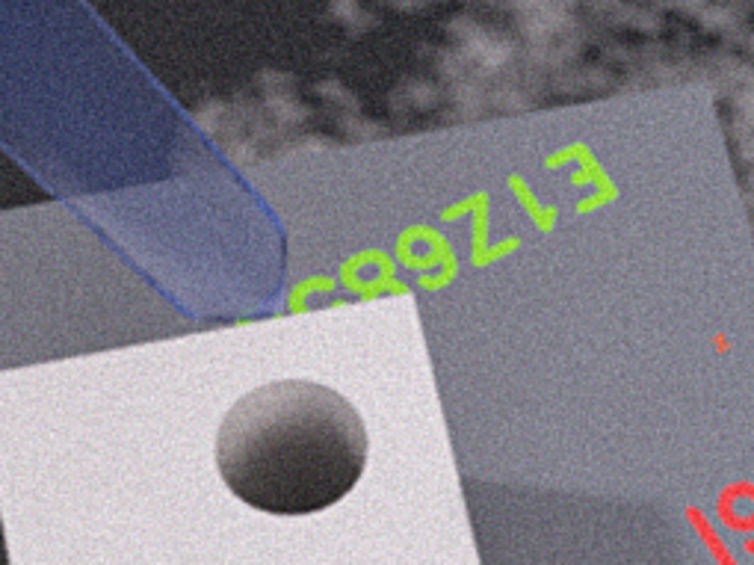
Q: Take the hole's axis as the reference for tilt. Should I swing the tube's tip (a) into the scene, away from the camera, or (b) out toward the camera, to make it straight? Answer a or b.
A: b
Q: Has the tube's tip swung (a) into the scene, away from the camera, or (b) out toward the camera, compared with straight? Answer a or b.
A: a
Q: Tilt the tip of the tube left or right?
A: Left
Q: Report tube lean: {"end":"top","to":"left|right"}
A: {"end":"top","to":"left"}
